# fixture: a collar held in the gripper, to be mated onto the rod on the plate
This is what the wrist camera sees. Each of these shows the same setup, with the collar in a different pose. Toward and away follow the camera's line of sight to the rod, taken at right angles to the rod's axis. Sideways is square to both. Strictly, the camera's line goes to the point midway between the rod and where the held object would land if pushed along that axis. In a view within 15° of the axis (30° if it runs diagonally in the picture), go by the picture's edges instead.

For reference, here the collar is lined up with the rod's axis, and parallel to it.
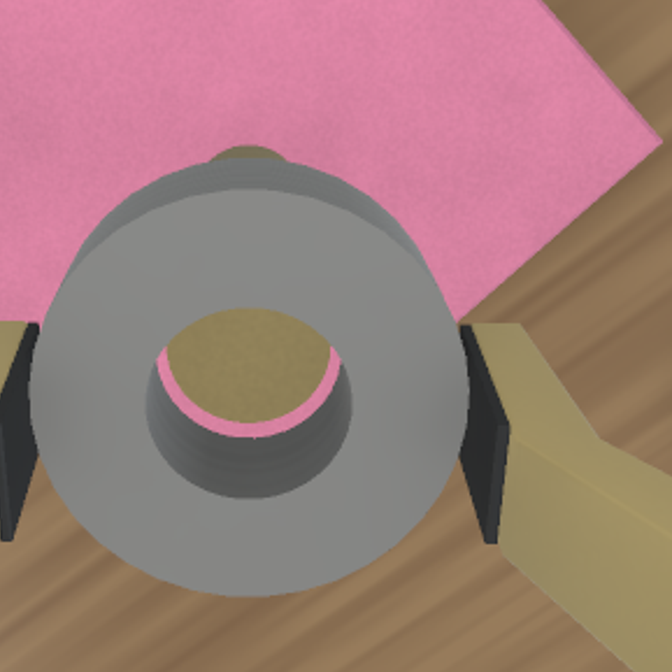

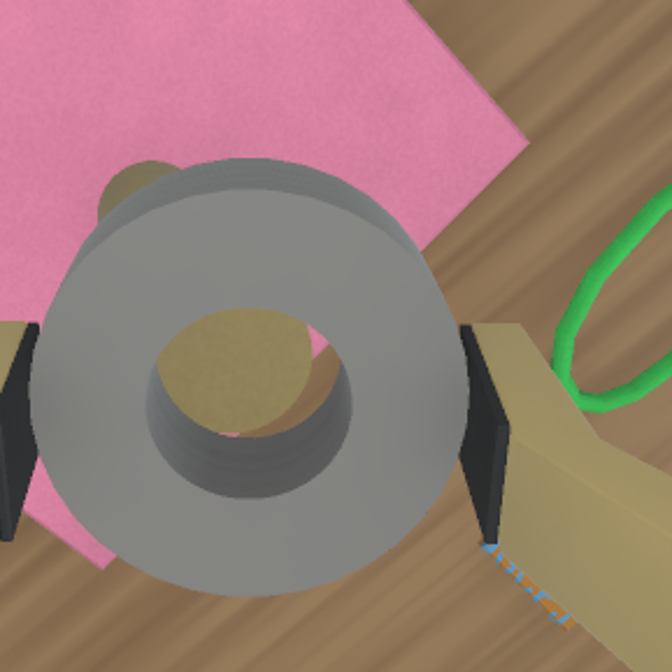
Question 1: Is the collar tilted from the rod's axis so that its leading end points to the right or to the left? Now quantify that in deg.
Right, 10.4°
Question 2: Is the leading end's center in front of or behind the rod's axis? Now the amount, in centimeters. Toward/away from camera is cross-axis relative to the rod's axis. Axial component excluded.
In front, 0.24 cm
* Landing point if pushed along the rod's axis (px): (237, 334)

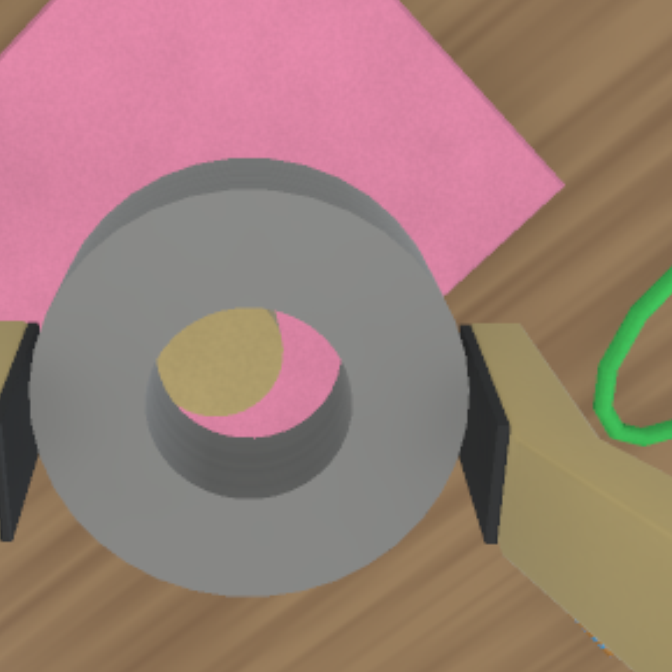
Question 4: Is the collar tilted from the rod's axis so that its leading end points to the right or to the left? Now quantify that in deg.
Right, 2.3°
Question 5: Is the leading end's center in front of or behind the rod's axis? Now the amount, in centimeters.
In front, 0.88 cm
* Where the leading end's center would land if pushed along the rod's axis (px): (239, 282)

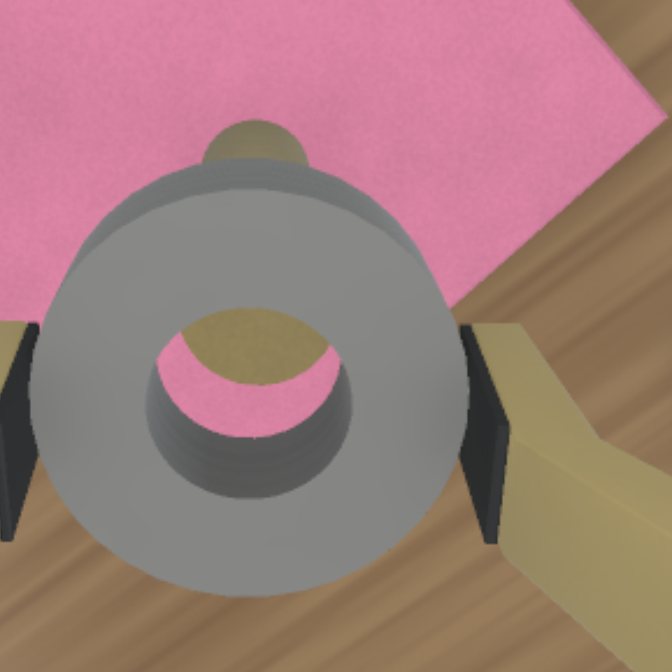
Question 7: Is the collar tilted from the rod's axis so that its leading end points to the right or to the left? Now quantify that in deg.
0.0°
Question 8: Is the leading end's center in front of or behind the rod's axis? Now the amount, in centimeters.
Behind, 0.33 cm
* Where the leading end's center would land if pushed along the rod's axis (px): (248, 340)

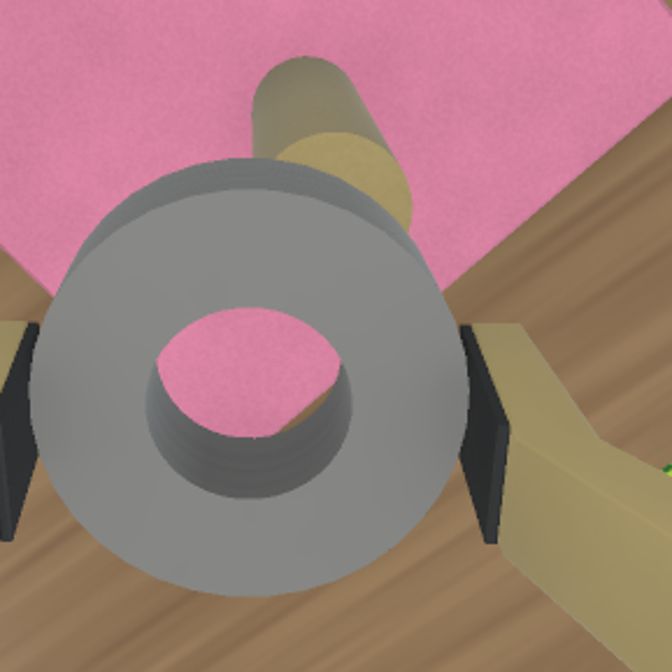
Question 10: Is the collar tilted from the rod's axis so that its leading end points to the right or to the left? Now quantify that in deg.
0.0°
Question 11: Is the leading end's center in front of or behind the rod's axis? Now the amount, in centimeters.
Behind, 1.06 cm
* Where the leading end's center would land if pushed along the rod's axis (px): (248, 318)

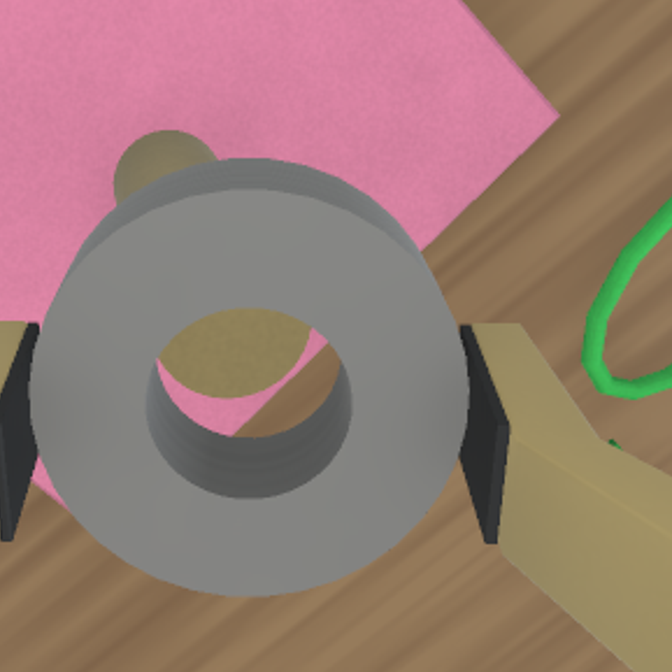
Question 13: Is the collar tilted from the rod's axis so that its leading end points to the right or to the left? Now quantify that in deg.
Right, 8.3°
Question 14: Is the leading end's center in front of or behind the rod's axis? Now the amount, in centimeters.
Behind, 0.24 cm
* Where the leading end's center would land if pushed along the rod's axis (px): (243, 341)
